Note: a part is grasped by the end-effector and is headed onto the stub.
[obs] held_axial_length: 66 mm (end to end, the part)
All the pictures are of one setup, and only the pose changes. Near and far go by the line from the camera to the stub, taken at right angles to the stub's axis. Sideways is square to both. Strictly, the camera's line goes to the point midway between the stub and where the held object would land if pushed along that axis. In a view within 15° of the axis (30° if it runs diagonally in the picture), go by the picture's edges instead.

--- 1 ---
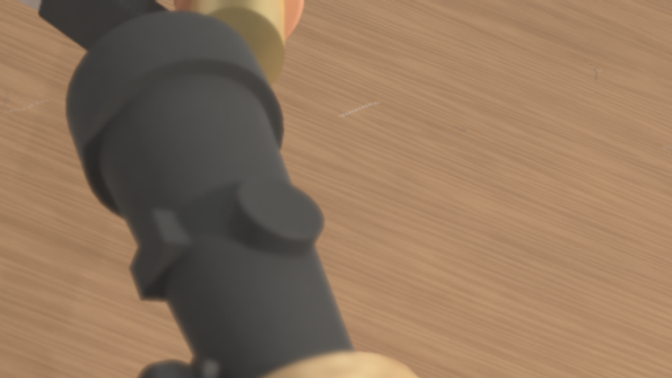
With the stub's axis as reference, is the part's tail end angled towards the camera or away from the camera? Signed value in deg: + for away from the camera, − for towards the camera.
8
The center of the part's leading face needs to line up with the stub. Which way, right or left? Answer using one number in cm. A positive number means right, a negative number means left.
0.8
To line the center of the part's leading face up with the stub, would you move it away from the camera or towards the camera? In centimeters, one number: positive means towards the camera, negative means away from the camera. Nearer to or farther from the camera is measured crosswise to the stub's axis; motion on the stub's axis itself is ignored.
0.2
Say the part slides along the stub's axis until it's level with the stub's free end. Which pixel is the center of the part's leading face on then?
(168, 63)

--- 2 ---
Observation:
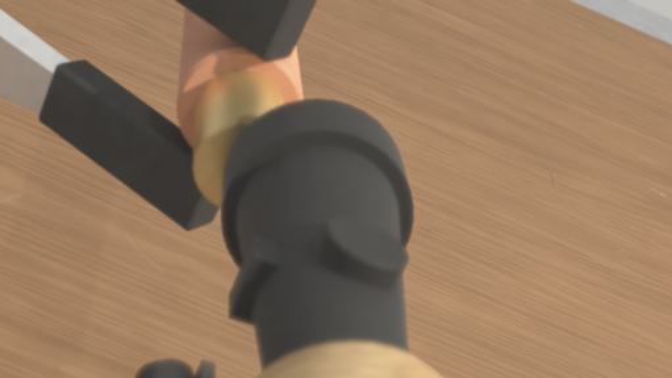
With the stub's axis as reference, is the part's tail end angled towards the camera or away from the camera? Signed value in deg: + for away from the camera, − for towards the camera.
-1
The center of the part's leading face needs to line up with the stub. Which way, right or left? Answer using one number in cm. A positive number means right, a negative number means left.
-0.9
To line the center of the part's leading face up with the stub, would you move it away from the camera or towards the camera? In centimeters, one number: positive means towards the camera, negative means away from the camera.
0.3
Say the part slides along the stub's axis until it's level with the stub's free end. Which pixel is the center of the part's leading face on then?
(313, 183)

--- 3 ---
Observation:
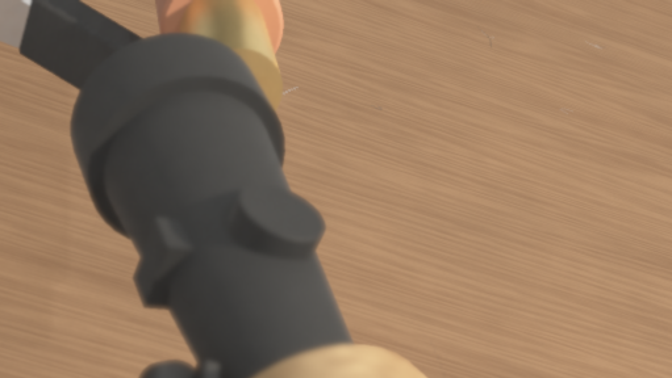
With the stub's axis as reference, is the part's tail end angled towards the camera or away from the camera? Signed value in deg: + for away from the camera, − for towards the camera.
5
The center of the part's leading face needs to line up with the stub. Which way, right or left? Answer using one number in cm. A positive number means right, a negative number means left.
1.0
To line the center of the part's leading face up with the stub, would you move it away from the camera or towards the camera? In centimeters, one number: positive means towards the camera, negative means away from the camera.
-0.6
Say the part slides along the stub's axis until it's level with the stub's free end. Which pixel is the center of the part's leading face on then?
(159, 67)

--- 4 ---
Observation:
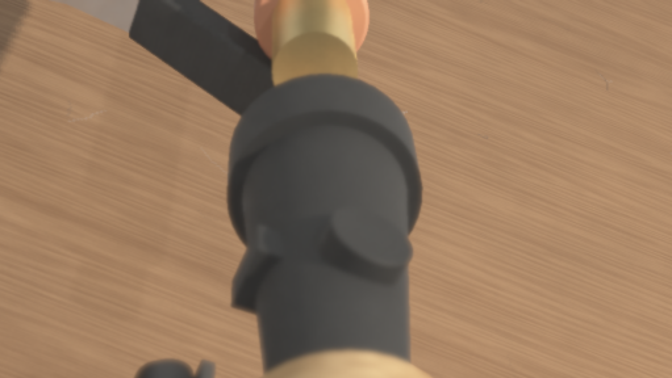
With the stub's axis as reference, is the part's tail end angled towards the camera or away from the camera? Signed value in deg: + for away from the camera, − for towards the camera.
0
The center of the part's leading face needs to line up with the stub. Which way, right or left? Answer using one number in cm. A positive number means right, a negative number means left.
0.0
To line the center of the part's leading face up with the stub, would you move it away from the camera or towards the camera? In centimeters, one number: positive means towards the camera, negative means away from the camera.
0.0
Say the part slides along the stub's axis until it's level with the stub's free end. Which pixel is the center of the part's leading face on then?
(315, 72)

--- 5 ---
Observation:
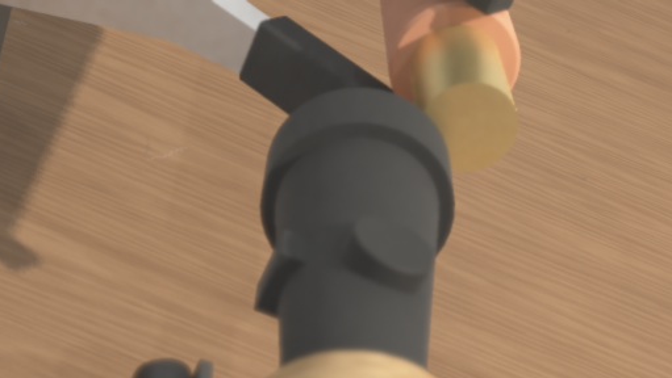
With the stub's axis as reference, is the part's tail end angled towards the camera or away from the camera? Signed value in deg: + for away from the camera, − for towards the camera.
-1
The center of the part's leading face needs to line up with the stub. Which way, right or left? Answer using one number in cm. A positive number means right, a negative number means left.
1.5
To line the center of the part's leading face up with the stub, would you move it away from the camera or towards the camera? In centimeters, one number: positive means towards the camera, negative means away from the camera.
0.3
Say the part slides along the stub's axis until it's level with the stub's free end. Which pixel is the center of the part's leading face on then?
(357, 170)

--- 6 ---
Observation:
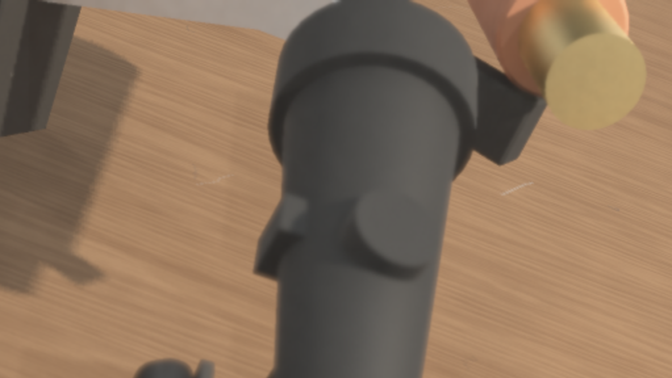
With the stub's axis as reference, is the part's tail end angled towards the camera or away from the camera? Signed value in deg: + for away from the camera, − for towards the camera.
15
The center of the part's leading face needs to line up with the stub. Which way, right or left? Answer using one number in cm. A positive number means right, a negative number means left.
2.4
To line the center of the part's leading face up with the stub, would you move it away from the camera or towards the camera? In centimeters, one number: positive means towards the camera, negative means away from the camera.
-1.6
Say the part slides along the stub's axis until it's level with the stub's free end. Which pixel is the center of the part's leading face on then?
(373, 65)
